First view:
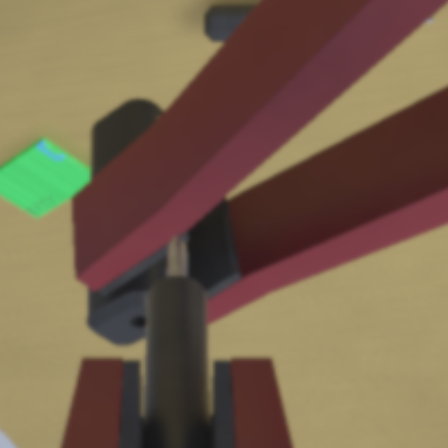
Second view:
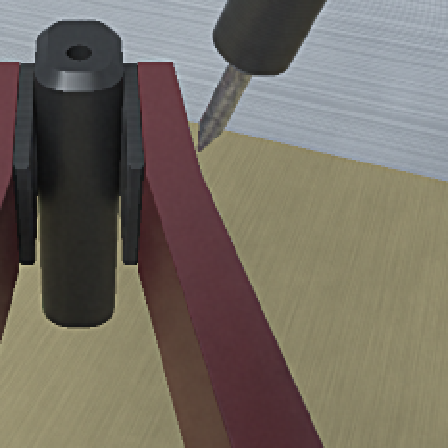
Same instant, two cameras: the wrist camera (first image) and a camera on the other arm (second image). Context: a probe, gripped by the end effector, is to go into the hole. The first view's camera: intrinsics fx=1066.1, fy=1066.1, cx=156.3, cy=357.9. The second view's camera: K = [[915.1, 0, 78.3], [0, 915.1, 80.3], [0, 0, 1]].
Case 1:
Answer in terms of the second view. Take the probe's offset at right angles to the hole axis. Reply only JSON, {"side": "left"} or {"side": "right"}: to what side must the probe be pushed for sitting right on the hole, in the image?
{"side": "left"}
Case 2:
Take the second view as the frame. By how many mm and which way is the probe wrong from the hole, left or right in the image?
16.7 mm right
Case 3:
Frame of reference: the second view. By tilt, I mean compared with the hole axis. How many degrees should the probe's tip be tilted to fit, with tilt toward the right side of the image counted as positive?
14°
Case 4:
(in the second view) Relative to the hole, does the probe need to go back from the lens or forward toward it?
Back from the lens, 20.7 mm.
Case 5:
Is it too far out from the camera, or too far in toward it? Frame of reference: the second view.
Too far in toward the camera, 20.7 mm.
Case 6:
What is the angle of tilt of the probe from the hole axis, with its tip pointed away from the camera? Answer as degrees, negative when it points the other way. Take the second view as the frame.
8
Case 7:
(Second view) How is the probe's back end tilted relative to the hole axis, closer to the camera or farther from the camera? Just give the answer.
closer
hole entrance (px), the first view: (140, 322)
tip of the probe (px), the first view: (177, 233)
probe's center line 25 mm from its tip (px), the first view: (176, 325)
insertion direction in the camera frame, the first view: [-0.02, -0.83, 0.56]
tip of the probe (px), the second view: (198, 150)
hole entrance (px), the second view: (79, 52)
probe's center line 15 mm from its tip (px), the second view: (241, 68)
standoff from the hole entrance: 0.2 mm
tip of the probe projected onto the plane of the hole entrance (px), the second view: (198, 151)
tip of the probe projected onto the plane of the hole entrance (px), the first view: (177, 232)
